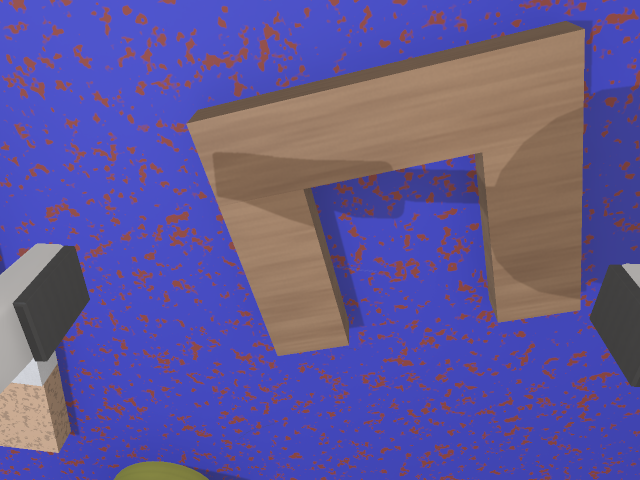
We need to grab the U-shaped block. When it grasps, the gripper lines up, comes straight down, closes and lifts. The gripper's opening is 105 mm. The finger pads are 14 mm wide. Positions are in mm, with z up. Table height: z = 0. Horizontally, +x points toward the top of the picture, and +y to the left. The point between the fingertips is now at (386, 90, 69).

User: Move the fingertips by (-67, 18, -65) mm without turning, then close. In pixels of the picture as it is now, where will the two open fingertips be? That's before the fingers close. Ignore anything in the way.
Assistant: (153, 317) and (426, 328)

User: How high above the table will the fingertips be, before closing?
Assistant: 4 mm

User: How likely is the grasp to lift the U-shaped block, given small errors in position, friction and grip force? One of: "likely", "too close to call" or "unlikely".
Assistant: likely

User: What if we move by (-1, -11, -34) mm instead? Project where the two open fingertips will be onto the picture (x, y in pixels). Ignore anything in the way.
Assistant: (182, 204) and (585, 216)

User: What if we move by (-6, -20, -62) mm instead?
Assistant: (237, 178) and (574, 188)

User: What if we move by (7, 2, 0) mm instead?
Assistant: (65, 243) and (597, 261)

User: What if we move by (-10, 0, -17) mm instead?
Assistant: (123, 265) and (556, 280)
